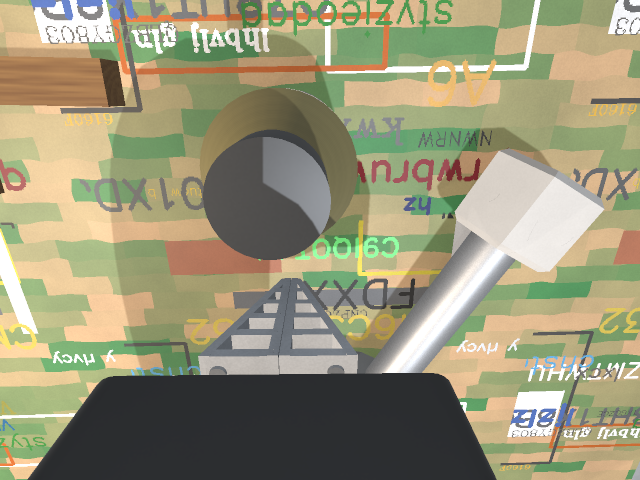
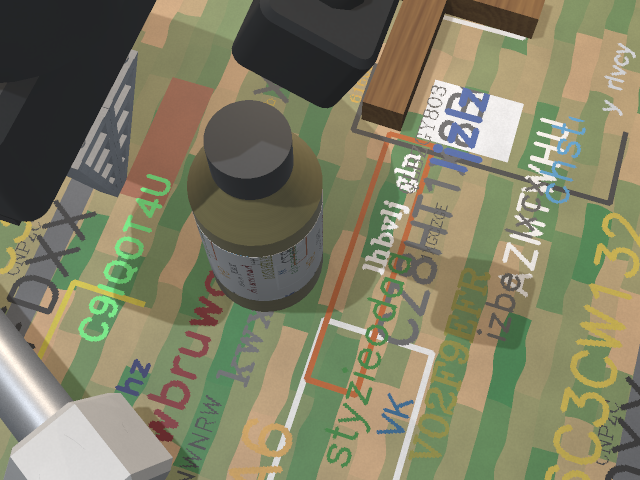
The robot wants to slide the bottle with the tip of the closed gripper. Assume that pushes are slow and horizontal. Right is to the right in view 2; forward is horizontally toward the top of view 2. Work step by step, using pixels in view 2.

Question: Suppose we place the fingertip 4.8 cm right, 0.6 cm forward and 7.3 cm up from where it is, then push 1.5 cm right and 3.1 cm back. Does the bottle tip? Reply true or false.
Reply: Center of mass: (260, 215)
Path: (211, 75) to (252, 157)
The push is 9.9 cm up, and the edge of the base is 2.4 cm past the center of mass.
Tipping takes table friction over about 0.2, and most tables have more.
Answer: true
